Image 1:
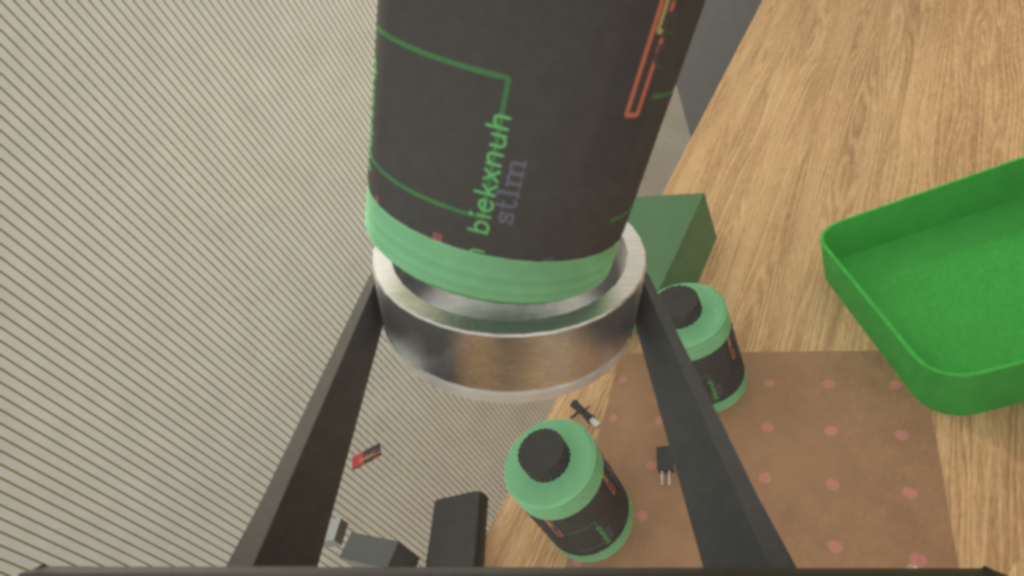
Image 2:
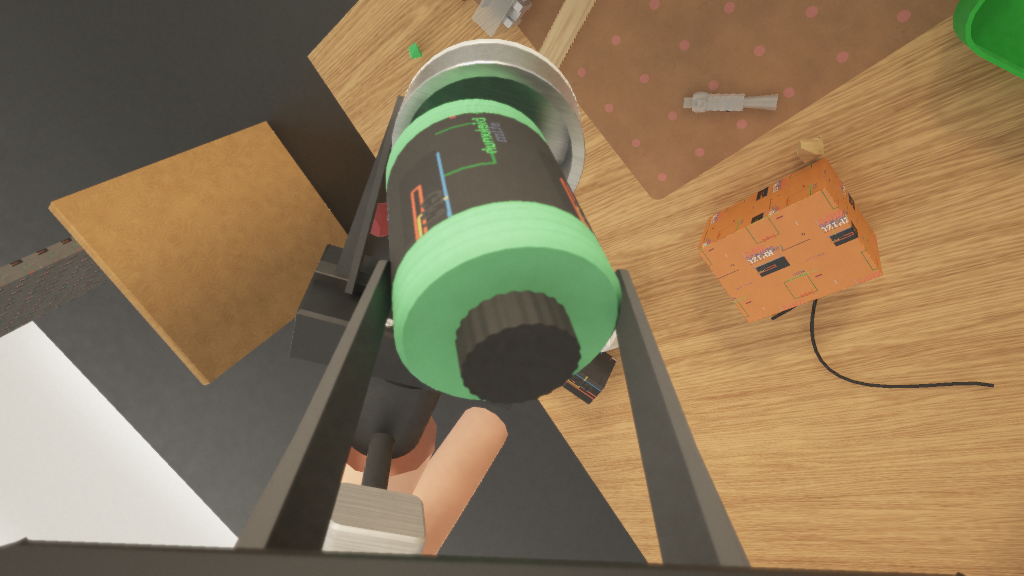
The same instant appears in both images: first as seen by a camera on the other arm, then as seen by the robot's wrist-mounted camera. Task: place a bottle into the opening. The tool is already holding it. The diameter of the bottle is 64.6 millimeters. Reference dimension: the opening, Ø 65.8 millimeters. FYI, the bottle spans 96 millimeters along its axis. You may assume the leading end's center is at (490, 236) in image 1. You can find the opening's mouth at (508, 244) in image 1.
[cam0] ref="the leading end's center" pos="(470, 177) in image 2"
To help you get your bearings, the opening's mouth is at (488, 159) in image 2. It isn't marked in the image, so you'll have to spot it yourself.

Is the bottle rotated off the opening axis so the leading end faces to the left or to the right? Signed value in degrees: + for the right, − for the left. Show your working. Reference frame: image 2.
Leading end at (470, 177)
50 mm back along its center line: (492, 257)
If it were straight, that would be at (459, 260)
The difference has a component of 31.9 px to the right
At about 3.1 px/mm, that's 31.9 / 3.1 = 10.3 mm
Its back end leans asin(10.3 / 50) = 12° that way, so its leading end points to the left
Final answer: -12
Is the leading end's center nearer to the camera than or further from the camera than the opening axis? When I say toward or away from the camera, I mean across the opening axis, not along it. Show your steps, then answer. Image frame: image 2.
Image 2: leading end at (470, 177), opening at (488, 159)
Image 1: leading end at (490, 236), opening at (508, 244)
Let g be the gap along the axis, d the offset away from image 2's camera, and s the offset to the right in image 2
s ≈ -6.3 mm
In image 2 it looks 7.5 mm out along the axis: 0.49 g + 0.87 d + 0.03 s = 7.5
In image 1 it looks 1.9 mm out along the axis: 0.84 g - 0.53 d + 0.13 s = 1.9
Solving: g = 6.5 mm, d = 5.2 mm
Final answer: further
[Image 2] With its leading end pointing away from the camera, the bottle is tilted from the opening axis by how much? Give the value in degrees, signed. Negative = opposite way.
2
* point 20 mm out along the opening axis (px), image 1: (509, 178)
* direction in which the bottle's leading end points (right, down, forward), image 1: [-0.19, 0.82, 0.54]
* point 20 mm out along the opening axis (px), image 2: (486, 187)
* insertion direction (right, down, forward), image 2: [0.02, -0.68, 0.73]
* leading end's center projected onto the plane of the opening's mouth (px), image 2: (471, 169)
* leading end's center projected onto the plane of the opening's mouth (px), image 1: (490, 256)
